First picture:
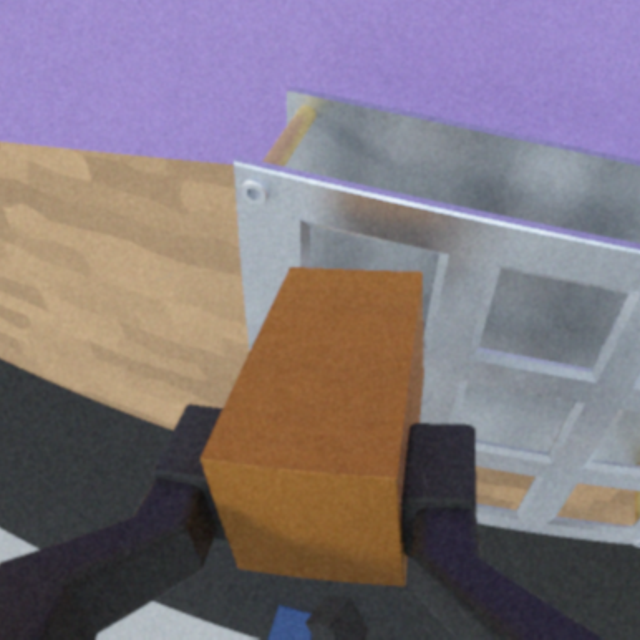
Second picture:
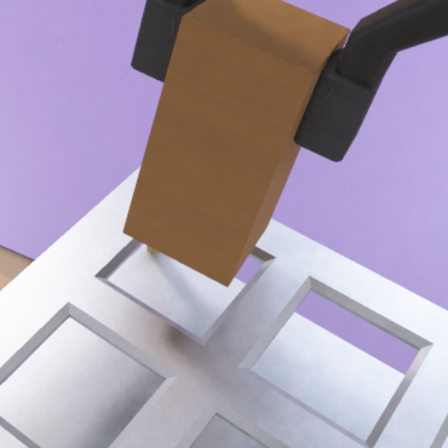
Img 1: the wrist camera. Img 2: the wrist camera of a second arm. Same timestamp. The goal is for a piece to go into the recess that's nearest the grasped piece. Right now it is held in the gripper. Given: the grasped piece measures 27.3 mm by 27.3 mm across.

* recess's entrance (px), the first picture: (368, 289)
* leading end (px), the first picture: (359, 324)
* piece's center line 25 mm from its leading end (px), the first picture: (339, 401)
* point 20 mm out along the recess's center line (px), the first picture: (344, 356)
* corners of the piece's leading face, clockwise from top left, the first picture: (290, 266), (422, 270), (424, 376), (303, 369)
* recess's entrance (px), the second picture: (186, 266)
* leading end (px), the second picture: (197, 230)
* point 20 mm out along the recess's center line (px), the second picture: (189, 212)
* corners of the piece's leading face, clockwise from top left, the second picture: (171, 180), (267, 227), (227, 288), (122, 233)
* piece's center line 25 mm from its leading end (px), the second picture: (227, 146)
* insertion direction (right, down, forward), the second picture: [-0.01, 0.70, 0.71]
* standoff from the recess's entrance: 0.012 m
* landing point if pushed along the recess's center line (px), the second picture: (195, 263)
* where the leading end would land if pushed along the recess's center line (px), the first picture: (373, 283)
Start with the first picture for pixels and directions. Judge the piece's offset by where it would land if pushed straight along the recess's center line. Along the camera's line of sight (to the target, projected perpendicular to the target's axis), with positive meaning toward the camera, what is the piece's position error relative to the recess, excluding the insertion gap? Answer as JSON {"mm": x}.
{"mm": 2}
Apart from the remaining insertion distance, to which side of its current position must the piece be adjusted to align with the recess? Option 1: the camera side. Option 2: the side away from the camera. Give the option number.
2
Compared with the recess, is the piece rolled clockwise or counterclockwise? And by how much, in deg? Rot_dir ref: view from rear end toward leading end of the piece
counterclockwise, 9.4°
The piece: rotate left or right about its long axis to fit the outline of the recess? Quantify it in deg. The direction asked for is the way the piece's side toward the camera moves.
right, 9.4°
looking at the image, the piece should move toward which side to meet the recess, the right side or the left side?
the left side
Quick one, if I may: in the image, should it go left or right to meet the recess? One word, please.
left
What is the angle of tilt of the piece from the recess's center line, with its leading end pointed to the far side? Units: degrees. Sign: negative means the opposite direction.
14.9
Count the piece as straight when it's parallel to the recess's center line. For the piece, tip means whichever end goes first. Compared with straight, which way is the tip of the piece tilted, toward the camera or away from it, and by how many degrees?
Away from the camera, 14.9°
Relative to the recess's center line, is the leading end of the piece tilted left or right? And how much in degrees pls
left, 2.8°
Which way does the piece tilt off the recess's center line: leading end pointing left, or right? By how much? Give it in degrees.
left, 2.8°
